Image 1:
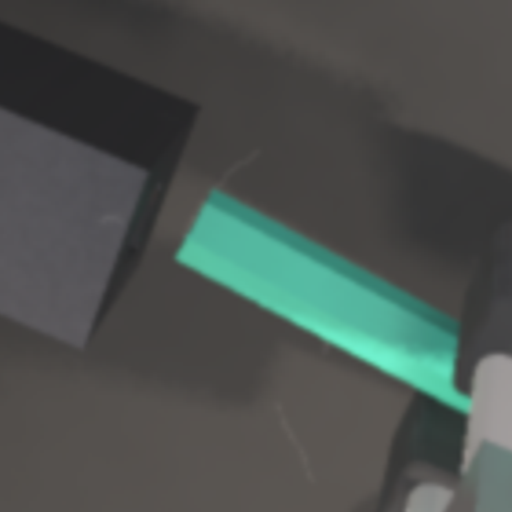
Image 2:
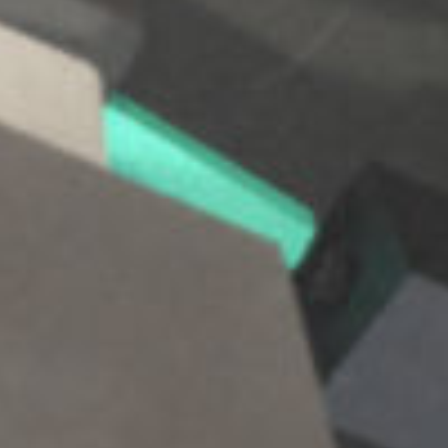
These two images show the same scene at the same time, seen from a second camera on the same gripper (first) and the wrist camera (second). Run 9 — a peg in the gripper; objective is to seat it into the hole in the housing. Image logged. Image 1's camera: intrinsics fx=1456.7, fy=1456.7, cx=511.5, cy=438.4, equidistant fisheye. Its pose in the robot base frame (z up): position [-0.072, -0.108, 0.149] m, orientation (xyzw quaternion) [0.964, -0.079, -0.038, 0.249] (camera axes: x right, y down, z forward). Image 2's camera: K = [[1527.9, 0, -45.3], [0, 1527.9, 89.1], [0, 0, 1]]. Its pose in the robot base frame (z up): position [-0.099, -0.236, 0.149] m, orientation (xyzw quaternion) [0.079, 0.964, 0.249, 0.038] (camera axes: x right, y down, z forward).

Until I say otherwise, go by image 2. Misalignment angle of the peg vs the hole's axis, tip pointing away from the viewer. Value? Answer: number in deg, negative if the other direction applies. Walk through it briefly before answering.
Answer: If it were straight, the peg would be seen about 66° from end-on
It's seen about 66° from end-on
Its tail end leans 66 - 66 = 0°
So: 0
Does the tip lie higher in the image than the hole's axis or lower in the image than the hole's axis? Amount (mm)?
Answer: 1.6 mm higher
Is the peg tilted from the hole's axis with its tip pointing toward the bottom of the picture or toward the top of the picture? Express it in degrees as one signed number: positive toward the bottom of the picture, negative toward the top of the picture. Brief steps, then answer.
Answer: Tip at (291, 244)
20 mm back along its center line: (120, 140)
If it were straight, that would be at (107, 164)
The difference has a component of 27.3 px toward the top of the picture
At about 10.69 px/mm, that's 27.3 / 10.69 = 2.6 mm
Its tail end leans asin(2.6 / 20) = 7° that way, so its tip points toward the bottom of the picture
So: +7
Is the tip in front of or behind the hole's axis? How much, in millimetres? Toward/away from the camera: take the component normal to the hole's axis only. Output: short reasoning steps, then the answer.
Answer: Image 2: tip at (291, 244), hole at (336, 282)
Image 1: tip at (194, 223), hole at (143, 223)
Let g be the gap along the axis, d the offset away from image 2's camera, and s the offset downward in image 2
s ≈ -1.6 mm
In image 2 it looks 5.1 mm out along the axis: 0.9 g + 0.44 d = 5.1
In image 1 it looks -1.8 mm across the axis (down is positive): -0.8 d - 0.6 s = -1.8
Solving: g = 4.0 mm, d = 3.4 mm
So: 3.4 mm behind
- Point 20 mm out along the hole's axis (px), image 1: (347, 311)
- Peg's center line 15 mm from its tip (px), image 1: (336, 299)
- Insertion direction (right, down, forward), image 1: [-0.90, -0.39, -0.18]
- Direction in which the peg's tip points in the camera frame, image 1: [-0.85, -0.45, -0.28]
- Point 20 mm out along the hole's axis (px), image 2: (149, 201)
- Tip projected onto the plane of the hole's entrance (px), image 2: (327, 259)
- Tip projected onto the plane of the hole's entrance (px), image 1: (155, 206)
